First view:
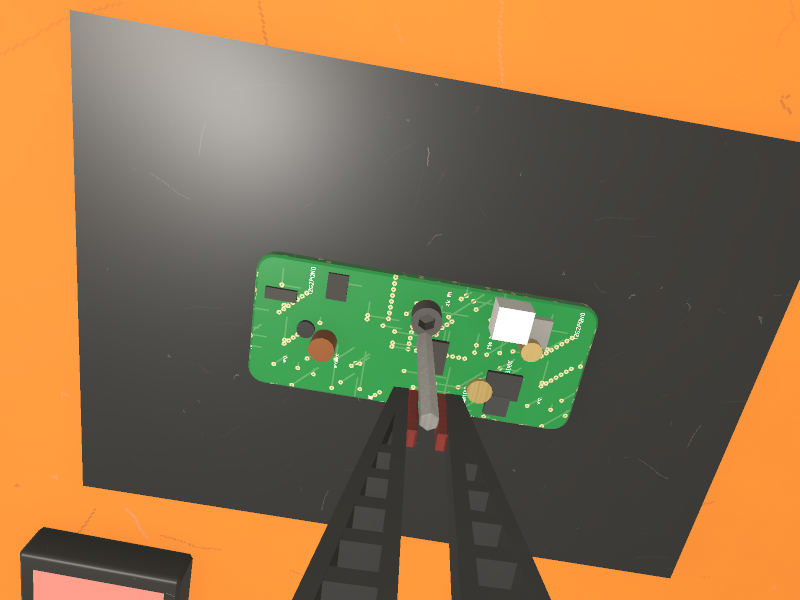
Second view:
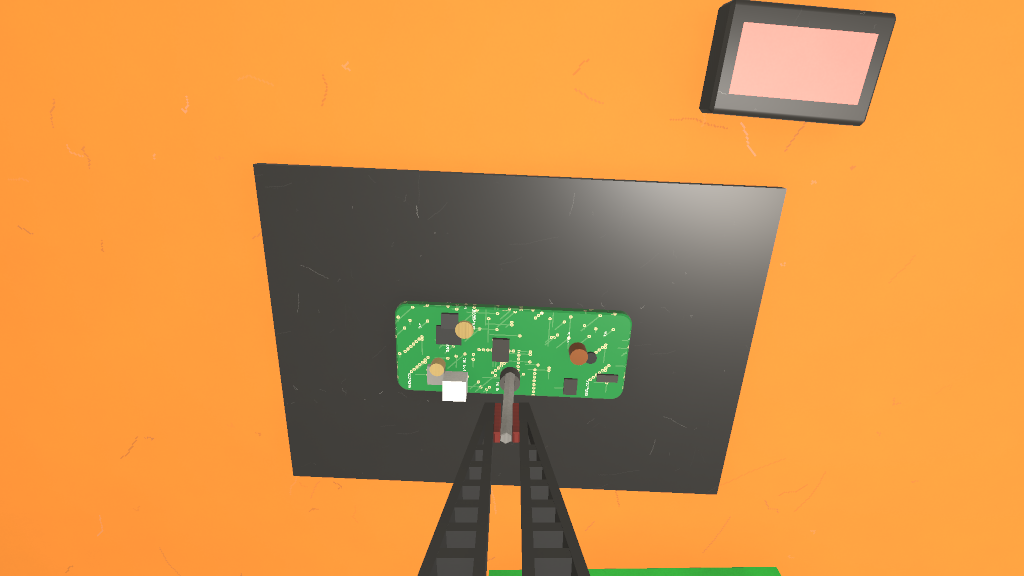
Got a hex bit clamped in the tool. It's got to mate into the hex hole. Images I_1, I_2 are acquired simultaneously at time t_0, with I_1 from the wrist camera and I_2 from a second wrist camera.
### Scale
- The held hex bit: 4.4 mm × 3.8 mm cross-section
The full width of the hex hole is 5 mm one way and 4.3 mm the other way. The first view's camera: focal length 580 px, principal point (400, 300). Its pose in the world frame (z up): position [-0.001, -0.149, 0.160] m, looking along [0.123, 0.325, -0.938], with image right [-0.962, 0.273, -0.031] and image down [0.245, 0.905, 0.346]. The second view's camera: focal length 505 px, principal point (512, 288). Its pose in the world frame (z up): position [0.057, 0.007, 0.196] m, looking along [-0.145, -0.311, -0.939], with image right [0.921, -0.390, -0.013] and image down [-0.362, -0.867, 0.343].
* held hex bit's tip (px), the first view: (424, 339)
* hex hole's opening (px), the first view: (426, 322)
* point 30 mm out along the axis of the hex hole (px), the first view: (428, 374)
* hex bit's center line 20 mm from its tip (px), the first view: (426, 374)
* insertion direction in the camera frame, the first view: [0.03, -0.35, 0.94]
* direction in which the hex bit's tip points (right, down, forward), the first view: [0.01, -0.35, 0.93]
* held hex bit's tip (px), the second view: (510, 376)
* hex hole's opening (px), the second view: (509, 383)
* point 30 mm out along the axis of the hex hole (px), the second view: (508, 427)
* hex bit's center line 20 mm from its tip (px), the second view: (508, 403)
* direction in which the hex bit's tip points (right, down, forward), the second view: [0.03, -0.34, 0.94]
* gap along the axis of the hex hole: 1.6 mm
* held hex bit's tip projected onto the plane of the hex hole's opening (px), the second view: (510, 374)
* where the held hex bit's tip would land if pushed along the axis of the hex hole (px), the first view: (424, 336)

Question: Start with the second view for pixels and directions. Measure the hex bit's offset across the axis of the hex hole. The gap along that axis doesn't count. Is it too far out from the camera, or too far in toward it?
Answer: Too far in toward the camera, 4.2 mm.

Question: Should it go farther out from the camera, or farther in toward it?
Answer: Farther out from the camera, 4.2 mm.

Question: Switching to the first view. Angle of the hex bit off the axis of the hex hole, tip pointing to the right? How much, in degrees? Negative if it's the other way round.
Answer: -1
